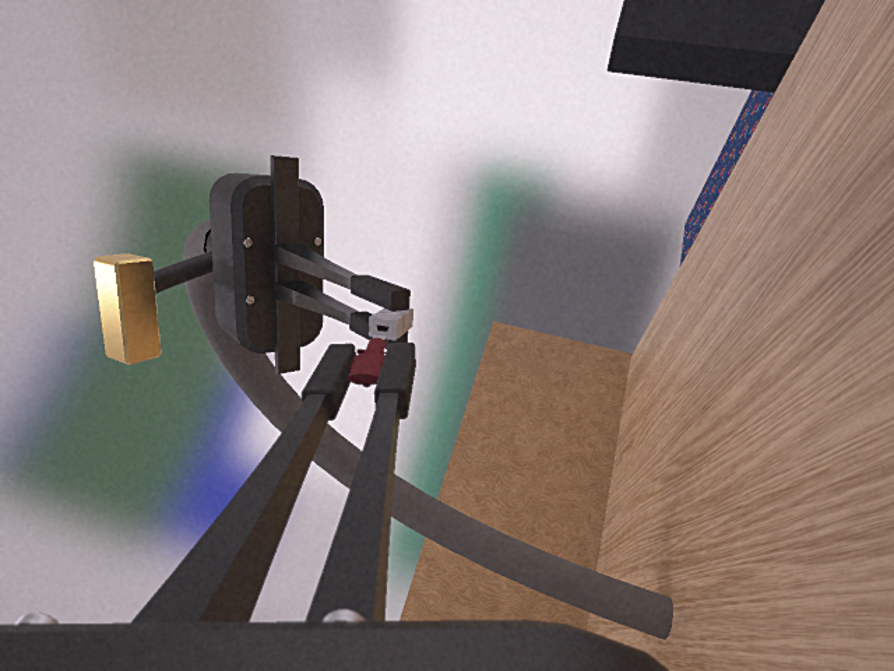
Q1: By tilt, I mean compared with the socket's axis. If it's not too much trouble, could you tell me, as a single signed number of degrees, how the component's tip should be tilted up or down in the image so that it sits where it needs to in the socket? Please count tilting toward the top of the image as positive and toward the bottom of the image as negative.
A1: -5°
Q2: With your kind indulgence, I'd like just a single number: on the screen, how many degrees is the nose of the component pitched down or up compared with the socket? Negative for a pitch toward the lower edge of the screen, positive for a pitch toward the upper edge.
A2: +5°
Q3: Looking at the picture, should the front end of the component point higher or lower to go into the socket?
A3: lower
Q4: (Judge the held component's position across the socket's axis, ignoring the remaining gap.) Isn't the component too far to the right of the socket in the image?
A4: Yes
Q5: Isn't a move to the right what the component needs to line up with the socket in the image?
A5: No
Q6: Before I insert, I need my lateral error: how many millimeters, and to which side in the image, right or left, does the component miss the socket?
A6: 4.6 mm, right
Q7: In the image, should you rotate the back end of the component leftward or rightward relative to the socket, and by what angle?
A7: Leftward, 14°
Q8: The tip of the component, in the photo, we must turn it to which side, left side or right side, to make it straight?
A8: right
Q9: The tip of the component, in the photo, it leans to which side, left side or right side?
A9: left
